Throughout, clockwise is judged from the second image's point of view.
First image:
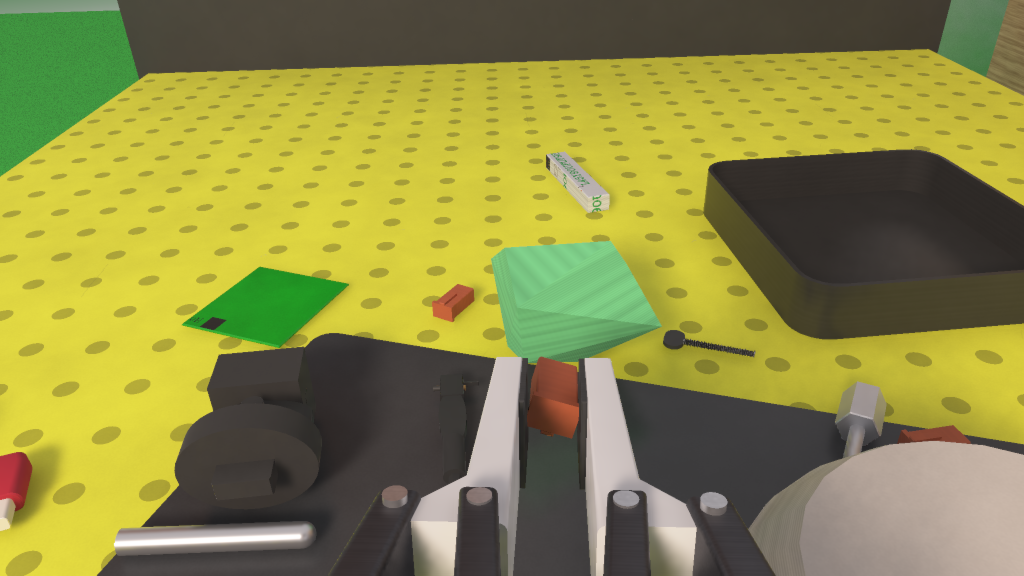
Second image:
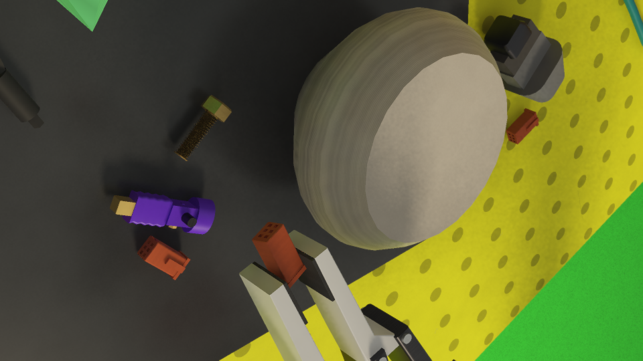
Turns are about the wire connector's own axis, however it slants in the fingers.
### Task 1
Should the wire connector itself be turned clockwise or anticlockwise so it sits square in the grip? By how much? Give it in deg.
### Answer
clockwise, 16°
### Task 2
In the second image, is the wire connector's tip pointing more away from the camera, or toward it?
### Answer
toward
